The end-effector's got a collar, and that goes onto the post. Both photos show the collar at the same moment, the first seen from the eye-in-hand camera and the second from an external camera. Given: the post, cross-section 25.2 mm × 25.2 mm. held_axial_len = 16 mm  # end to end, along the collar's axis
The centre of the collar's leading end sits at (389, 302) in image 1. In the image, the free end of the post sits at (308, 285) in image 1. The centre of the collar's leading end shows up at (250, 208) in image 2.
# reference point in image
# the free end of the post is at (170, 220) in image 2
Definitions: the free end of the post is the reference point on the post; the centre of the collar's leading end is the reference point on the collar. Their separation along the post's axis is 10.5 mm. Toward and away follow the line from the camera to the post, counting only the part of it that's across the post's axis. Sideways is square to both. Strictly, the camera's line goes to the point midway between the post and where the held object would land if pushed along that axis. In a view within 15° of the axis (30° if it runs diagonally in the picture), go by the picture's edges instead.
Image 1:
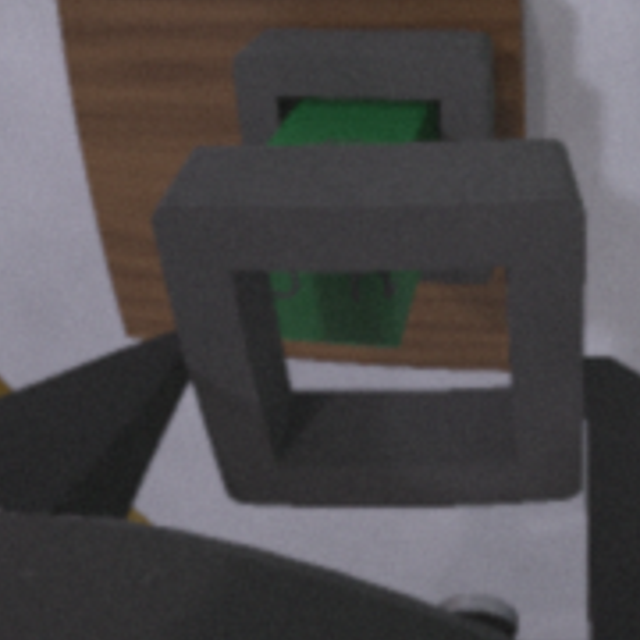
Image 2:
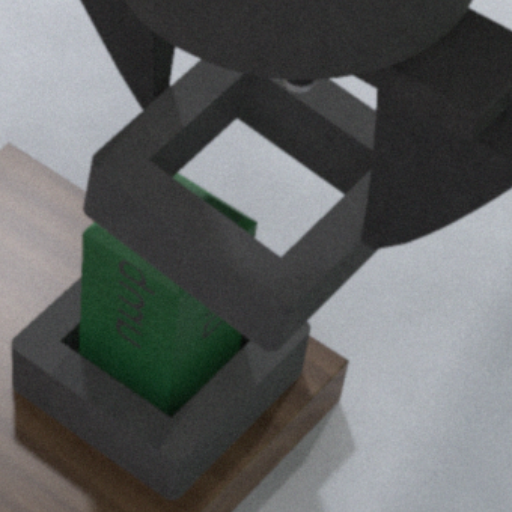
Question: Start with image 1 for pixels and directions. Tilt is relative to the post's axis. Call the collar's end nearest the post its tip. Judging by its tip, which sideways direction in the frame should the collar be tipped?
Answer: Right
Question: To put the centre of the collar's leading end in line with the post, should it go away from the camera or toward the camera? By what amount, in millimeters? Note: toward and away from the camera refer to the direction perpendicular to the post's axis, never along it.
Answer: away, 10.9 mm
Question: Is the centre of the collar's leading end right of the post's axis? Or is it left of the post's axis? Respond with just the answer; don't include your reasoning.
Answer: right
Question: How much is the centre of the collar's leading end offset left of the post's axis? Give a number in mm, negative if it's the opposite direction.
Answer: -11.6
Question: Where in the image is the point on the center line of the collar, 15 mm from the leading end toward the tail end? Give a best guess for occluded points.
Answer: (382, 373)
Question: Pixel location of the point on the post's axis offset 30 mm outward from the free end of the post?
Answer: (246, 414)
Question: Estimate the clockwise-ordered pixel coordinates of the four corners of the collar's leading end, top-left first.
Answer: (187, 143), (567, 135), (567, 421), (249, 427)
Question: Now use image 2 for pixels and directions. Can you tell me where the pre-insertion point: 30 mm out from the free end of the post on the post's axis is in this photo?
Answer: (179, 117)
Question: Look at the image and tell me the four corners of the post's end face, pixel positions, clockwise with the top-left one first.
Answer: (96, 225), (162, 165), (244, 216), (178, 278)
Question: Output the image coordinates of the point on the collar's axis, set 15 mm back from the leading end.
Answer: (264, 162)
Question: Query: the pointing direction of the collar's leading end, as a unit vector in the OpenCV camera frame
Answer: [-0.03, 0.49, 0.87]
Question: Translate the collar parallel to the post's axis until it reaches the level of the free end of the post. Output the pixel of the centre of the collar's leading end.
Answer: (245, 243)
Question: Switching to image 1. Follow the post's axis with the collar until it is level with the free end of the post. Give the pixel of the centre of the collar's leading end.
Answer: (402, 262)
